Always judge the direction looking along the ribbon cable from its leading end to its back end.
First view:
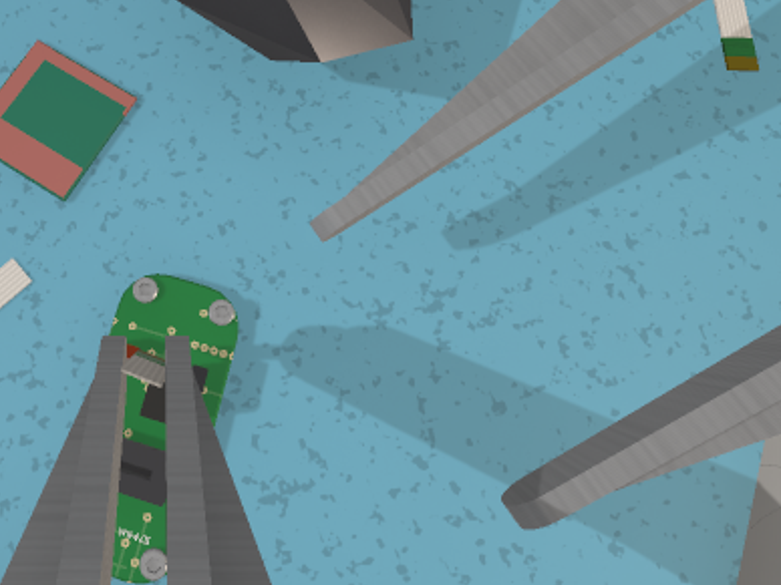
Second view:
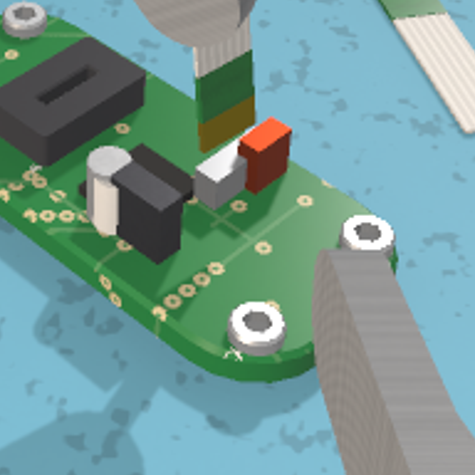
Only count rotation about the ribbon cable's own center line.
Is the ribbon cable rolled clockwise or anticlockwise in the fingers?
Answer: anticlockwise

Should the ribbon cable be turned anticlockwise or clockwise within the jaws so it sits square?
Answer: clockwise

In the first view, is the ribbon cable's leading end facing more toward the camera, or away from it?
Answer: away
